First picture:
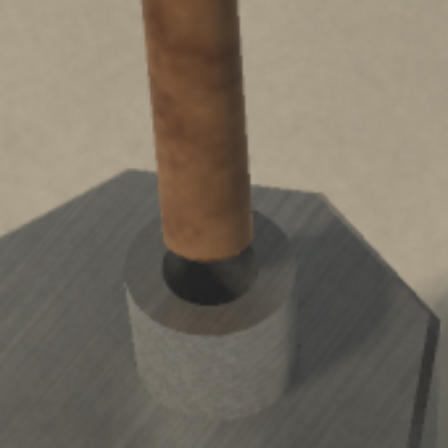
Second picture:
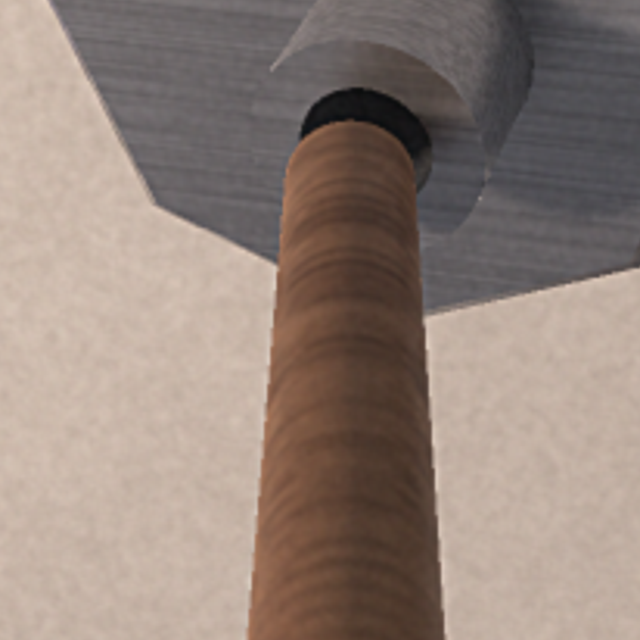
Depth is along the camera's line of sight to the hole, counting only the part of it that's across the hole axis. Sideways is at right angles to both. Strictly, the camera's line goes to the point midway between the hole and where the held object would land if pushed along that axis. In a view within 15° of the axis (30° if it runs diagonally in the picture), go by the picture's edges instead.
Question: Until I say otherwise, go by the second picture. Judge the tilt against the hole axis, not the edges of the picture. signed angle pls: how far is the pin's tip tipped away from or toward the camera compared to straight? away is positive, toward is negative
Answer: +19°

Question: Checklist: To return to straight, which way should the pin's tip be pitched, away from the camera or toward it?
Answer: The tip should be pitched 19° toward the camera.

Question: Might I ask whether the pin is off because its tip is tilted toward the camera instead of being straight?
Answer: No

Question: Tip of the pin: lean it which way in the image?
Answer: Right
